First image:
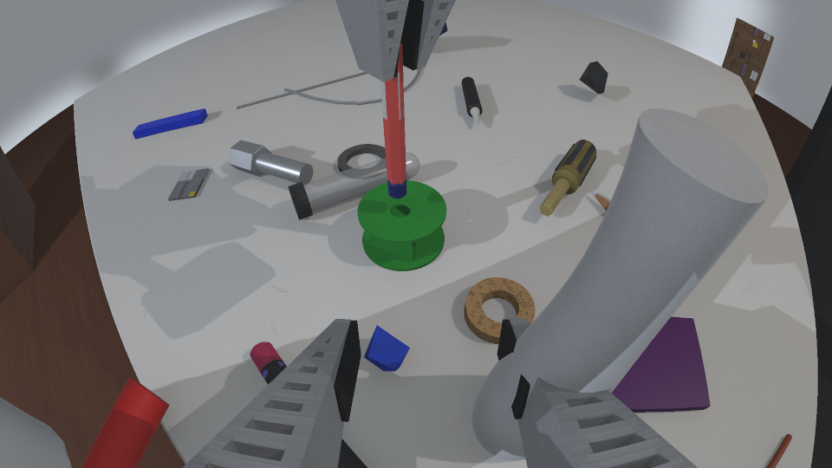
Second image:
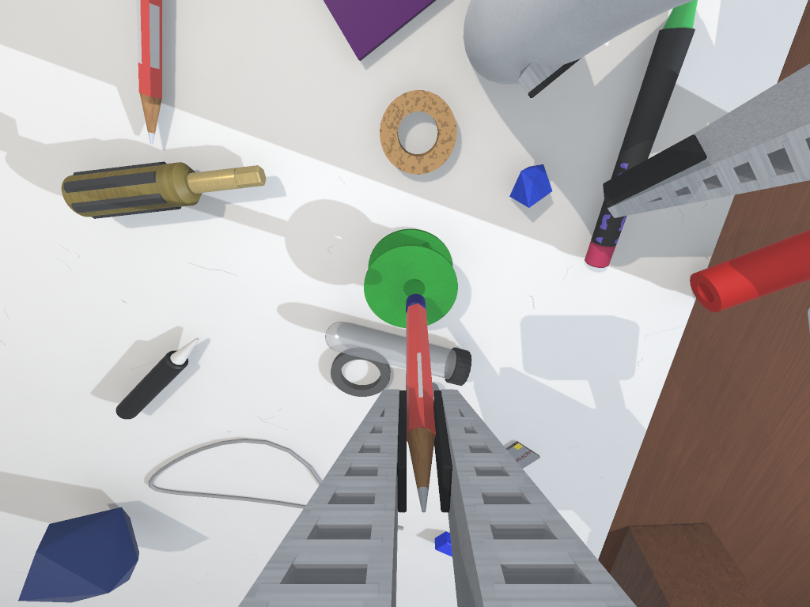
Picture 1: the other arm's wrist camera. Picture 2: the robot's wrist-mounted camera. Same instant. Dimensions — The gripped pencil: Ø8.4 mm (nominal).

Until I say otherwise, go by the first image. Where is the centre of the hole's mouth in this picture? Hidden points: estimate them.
(400, 209)

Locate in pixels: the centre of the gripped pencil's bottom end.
(397, 194)

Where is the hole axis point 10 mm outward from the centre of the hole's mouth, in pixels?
(399, 193)

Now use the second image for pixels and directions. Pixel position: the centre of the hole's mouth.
(413, 289)

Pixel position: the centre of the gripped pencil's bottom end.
(415, 301)

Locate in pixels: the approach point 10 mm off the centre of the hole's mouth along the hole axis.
(413, 300)

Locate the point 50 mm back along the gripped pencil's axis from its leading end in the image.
(418, 383)

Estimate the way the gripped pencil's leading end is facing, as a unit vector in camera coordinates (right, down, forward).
[0.00, -0.50, 0.87]

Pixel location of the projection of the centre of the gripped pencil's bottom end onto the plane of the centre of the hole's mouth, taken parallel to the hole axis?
(415, 290)

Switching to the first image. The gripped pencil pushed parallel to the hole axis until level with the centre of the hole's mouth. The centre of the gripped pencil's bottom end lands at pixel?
(398, 209)

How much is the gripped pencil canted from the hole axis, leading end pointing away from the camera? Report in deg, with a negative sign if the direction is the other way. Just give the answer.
0

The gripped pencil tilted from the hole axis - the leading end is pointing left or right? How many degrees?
0°
